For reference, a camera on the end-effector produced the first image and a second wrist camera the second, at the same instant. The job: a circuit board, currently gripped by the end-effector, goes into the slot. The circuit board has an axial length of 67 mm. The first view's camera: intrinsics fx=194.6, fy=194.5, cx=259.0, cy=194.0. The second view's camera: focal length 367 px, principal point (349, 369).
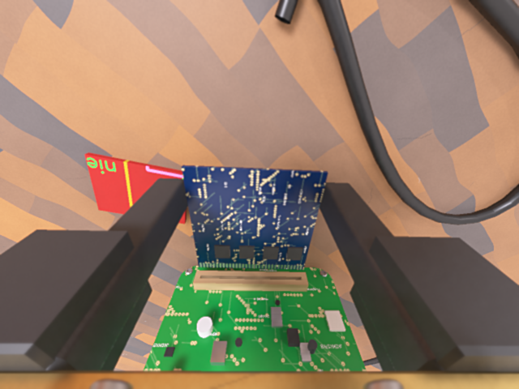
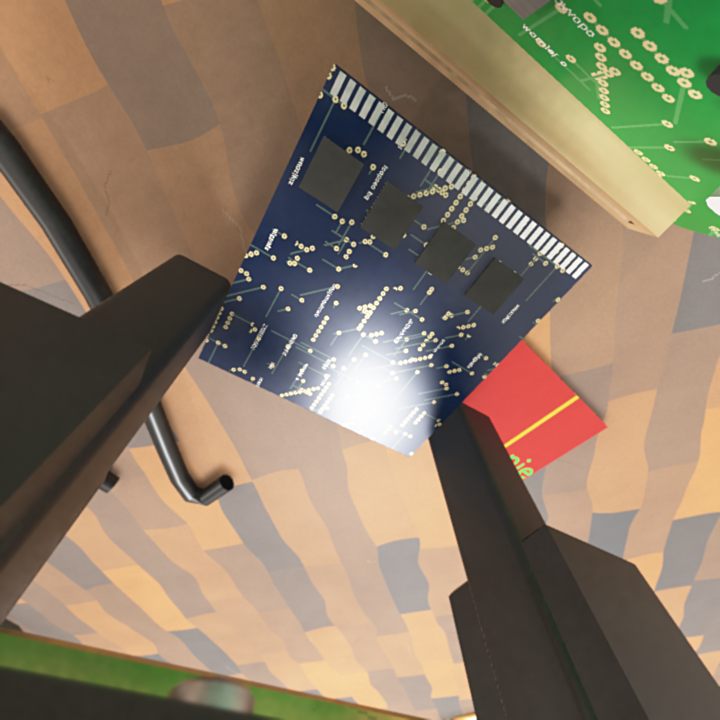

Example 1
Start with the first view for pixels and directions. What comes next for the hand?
It's lined up and straight, so guide it straight in.

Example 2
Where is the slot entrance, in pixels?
(251, 277)

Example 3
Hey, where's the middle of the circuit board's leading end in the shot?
(251, 267)

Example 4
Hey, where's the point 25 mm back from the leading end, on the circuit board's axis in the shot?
(252, 238)

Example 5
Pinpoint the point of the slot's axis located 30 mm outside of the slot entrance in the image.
(252, 244)

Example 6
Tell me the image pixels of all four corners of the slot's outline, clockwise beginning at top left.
(201, 275), (300, 276), (301, 279), (200, 278)

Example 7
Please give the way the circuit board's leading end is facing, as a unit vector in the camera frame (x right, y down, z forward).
[-0.05, 0.85, 0.52]

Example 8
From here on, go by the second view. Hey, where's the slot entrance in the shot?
(515, 125)

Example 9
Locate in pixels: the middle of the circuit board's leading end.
(479, 176)

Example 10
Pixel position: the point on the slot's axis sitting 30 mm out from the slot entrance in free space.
(417, 265)

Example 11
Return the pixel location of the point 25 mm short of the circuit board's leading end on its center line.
(403, 283)

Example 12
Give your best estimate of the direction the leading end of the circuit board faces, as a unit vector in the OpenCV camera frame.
[0.52, -0.73, -0.44]

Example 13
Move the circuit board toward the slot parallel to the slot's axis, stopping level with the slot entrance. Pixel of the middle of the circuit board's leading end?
(514, 125)

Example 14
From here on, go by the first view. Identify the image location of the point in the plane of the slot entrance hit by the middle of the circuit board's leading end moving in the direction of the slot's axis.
(251, 277)
